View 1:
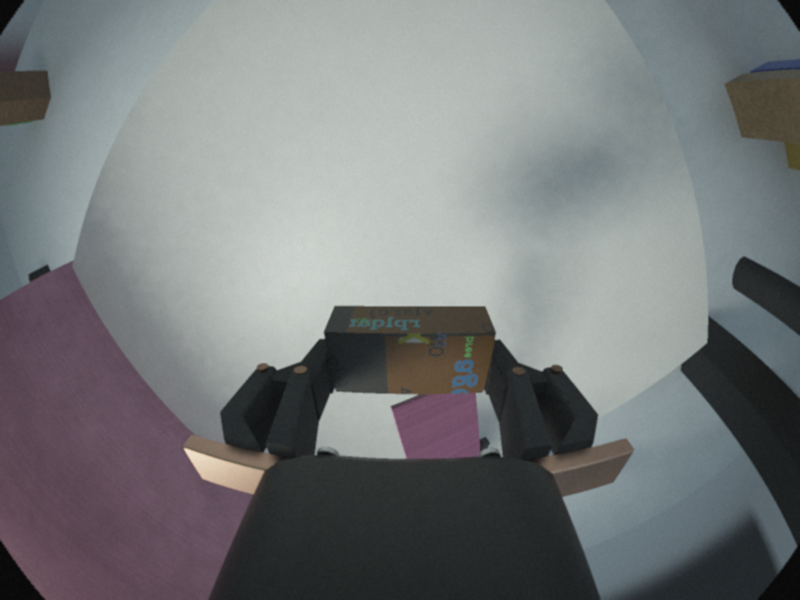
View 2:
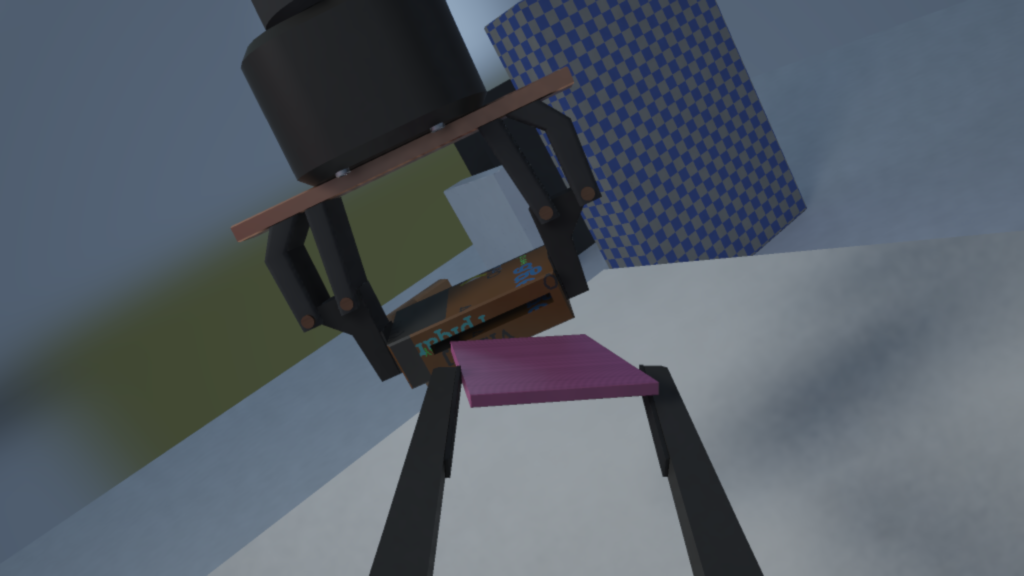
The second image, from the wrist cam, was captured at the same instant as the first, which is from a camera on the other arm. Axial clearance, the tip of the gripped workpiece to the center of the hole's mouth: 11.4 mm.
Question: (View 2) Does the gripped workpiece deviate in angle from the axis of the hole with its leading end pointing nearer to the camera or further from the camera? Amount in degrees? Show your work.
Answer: Leading end at (518, 342)
50 mm back along its center line: (546, 373)
If it were straight, that would be at (527, 417)
The difference has a component of 38.9 px nearer to the camera
At about 3.38 px/mm, that's 38.9 / 3.38 = 11.5 mm
Its rear end leans asin(11.5 / 50) = 13° that way, so its leading end points further from the camera
=> further, 13°
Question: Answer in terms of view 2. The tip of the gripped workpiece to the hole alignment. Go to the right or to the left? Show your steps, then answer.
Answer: Leading end at (518, 342), hole at (491, 324)
Gap along the axis ≈ 11.4 mm
Pushed straight in, it lands at (517, 329)
Its miss has a component of 25.1 px to the right
Scale that way ≈ 2.93 px/mm
Offset = 25.1 / 2.93 = 8.6 mm
=> left
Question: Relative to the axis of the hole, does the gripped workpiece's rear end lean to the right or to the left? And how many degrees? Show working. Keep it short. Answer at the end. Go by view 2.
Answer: Leading end at (518, 342)
50 mm back along its center line: (546, 373)
If it were straight, that would be at (527, 417)
The difference has a component of 22.1 px to the right
At about 3.78 px/mm, that's 22.1 / 3.78 = 5.8 mm
Its rear end leans asin(5.8 / 50) = 7° that way, so its leading end points to the left
=> right, 7°
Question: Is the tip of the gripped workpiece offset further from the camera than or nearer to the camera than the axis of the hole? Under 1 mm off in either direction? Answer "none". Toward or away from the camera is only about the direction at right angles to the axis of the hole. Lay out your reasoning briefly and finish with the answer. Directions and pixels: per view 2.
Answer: View 2: leading end at (518, 342), hole at (491, 324)
View 1: leading end at (433, 390), hole at (419, 381)
Let g be the gap along the axis, d the offset away from view 2's camera, and s the offset to the right in view 2
s ≈ 8.6 mm
In view 2 it looks 6.4 mm out along the axis: 0.38 g + 0.93 d - 0.04 s = 6.4
In view 1 it looks 3.8 mm out along the axis: 0.7 g - 0.66 d - 0.28 s = 3.8
Solving: g = 11.3 mm, d = 2.6 mm
=> further
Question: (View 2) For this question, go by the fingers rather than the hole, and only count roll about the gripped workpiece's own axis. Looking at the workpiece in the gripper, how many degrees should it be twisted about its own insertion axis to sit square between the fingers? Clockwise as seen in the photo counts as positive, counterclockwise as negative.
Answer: 2°
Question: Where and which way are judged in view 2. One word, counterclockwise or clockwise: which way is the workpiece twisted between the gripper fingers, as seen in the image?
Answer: counterclockwise
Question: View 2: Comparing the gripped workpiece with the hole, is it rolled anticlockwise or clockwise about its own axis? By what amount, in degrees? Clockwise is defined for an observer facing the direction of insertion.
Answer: clockwise, 24°
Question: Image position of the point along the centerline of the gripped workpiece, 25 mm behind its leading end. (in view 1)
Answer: (440, 426)
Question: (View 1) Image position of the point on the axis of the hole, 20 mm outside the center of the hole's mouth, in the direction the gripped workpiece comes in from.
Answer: (418, 409)
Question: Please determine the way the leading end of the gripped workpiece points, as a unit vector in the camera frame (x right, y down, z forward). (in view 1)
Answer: [-0.20, -0.94, -0.28]
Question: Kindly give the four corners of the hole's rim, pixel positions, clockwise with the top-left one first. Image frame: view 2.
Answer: (429, 345), (549, 292), (554, 301), (434, 355)
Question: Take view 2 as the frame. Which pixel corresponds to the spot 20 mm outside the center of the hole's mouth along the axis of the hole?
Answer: (492, 347)
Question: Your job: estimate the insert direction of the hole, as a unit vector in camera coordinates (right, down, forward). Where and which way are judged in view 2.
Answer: [-0.04, -0.33, 0.94]
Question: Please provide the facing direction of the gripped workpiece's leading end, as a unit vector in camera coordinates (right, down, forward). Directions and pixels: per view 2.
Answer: [-0.14, -0.10, 0.99]
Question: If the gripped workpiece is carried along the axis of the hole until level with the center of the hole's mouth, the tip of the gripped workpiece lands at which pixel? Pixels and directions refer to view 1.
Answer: (435, 373)
